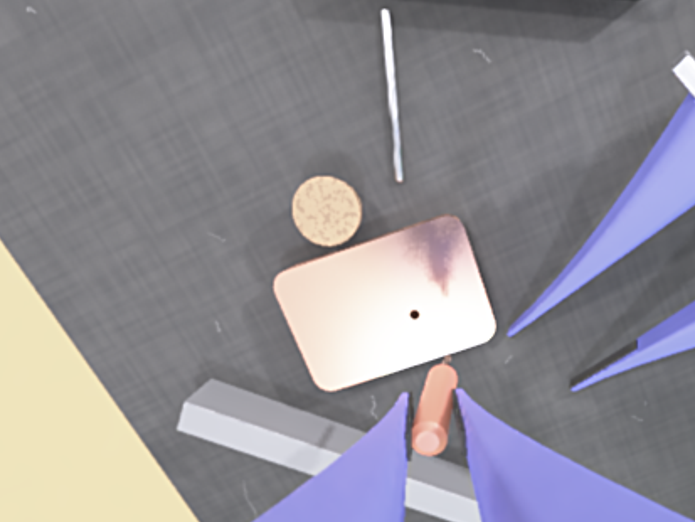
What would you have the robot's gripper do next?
Tilt the gripped tool's rear end 5° right, pivoting on its tip. Shift the gripped tool 15.1 mm left and 7.6 mm up in the image. Then push it straight in.
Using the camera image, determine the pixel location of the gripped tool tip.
[448, 354]
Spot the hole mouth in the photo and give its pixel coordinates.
[414, 314]
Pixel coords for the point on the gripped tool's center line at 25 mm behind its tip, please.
[443, 375]
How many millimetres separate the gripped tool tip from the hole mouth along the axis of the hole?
Unclear from nearly end-on: roughly 26 to 52 mm. A look from the side would help.
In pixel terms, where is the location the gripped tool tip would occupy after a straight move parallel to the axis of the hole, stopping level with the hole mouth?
[447, 330]
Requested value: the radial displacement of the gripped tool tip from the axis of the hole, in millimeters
16.9 mm
